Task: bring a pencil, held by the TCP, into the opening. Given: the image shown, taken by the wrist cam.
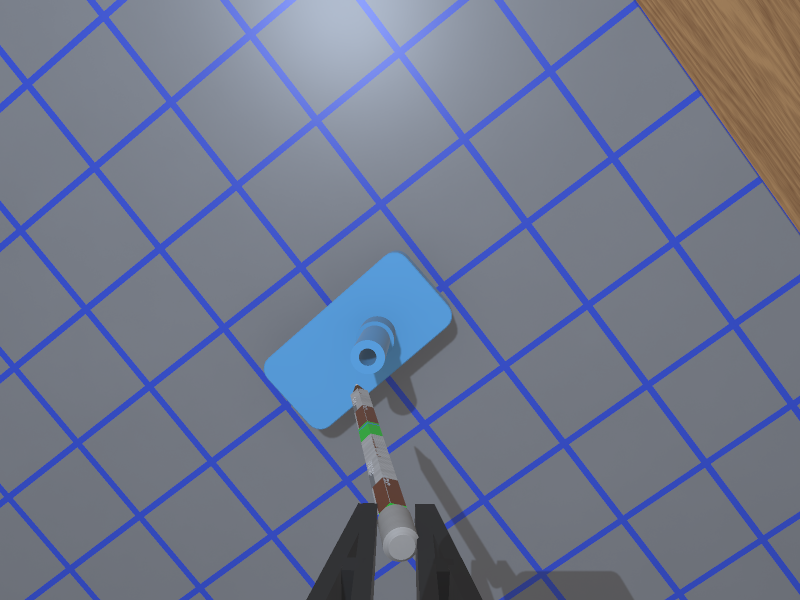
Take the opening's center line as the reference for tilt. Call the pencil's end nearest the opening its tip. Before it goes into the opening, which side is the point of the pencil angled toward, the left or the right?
It's angled toward the left.
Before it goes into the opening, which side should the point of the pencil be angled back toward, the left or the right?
It should be angled back toward the right.
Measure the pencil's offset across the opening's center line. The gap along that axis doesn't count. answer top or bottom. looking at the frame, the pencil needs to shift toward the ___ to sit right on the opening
top
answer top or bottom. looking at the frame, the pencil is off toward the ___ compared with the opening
bottom
